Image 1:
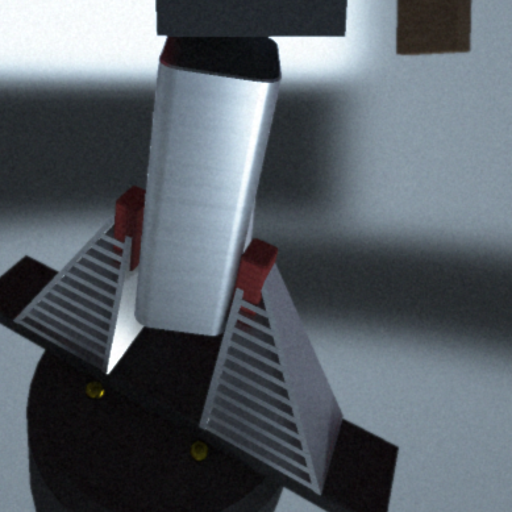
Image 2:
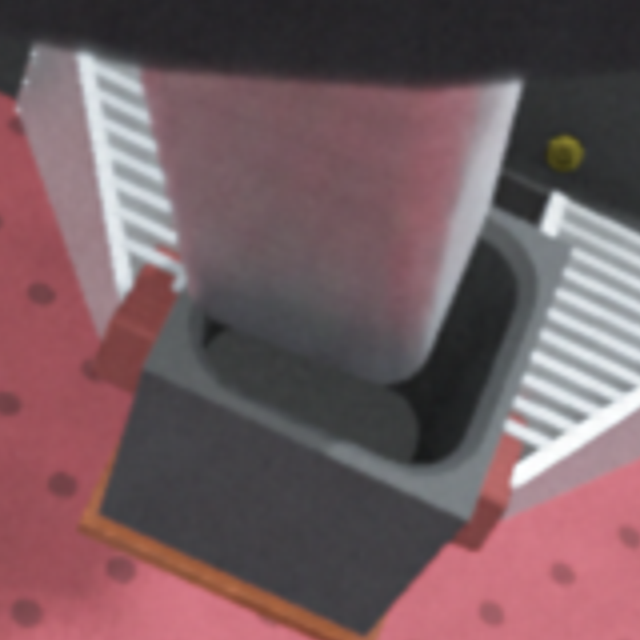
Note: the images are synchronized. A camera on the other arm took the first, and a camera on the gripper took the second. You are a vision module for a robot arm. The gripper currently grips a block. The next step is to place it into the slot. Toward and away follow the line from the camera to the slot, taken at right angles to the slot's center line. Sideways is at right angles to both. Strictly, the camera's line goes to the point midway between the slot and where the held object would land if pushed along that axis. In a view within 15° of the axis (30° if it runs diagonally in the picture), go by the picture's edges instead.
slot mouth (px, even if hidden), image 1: (248, 26)
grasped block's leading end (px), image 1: (222, 49)
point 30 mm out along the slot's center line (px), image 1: (247, 162)
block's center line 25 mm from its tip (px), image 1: (207, 149)
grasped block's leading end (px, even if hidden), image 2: (339, 238)
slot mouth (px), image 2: (369, 304)
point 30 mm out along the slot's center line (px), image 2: (467, 124)
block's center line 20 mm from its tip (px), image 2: (342, 149)
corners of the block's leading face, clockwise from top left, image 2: (273, 89), (497, 175), (407, 392), (179, 302)
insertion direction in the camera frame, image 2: [-0.23, 0.32, 0.92]
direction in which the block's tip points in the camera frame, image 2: [0.01, 0.16, 0.99]
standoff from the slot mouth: 4.3 mm
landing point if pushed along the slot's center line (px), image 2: (328, 261)
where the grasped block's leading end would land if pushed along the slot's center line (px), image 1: (222, 28)
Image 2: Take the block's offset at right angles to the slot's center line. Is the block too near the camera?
No
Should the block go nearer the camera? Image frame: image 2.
Yes
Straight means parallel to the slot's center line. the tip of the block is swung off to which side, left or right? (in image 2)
right
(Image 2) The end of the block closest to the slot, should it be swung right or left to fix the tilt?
It should be swung left.
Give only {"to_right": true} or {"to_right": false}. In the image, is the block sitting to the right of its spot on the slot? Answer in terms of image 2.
{"to_right": false}
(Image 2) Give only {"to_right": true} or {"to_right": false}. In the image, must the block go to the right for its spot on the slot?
{"to_right": true}
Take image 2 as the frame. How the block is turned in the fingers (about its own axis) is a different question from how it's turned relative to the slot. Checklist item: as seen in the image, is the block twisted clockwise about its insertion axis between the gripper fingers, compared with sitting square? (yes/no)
Yes
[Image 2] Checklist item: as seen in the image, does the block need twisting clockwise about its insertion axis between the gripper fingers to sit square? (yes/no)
No
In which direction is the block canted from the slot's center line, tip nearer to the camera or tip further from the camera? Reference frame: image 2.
further
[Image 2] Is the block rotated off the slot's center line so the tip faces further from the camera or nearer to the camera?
further
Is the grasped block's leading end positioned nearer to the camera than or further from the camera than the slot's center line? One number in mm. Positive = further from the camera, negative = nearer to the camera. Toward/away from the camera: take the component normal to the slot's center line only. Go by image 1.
-2.4
